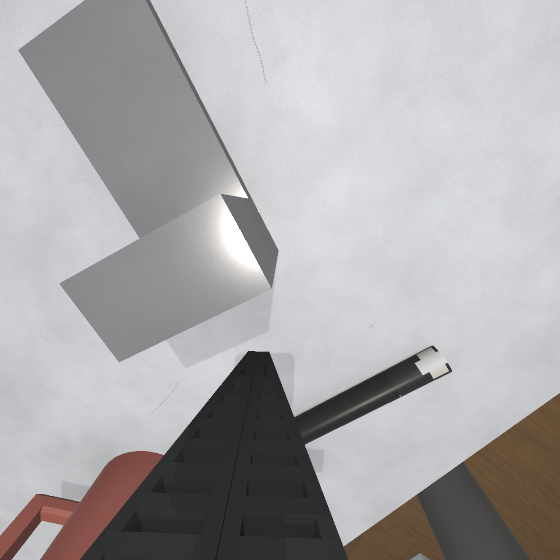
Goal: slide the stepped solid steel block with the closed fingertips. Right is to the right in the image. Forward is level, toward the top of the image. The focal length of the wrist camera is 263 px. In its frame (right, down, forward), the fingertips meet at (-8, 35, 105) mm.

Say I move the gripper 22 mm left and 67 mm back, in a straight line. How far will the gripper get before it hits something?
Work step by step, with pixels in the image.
Path of the gripper's tip: (259, 368) to (215, 490)
Height above the table: 48 mm to 48 mm
Nothing is in the way.
Answer: All the way
